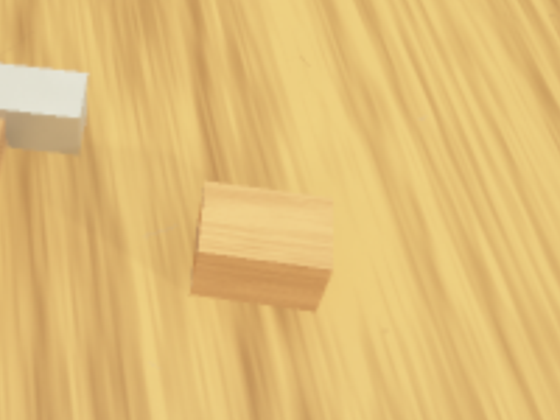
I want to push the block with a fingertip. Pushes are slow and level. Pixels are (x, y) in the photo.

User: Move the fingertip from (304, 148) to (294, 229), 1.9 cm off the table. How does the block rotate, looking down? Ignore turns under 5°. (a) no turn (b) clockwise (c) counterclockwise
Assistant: b

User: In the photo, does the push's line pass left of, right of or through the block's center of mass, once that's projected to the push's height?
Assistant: Right of it

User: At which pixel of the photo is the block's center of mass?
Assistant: (260, 246)

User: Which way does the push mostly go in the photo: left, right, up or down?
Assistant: down
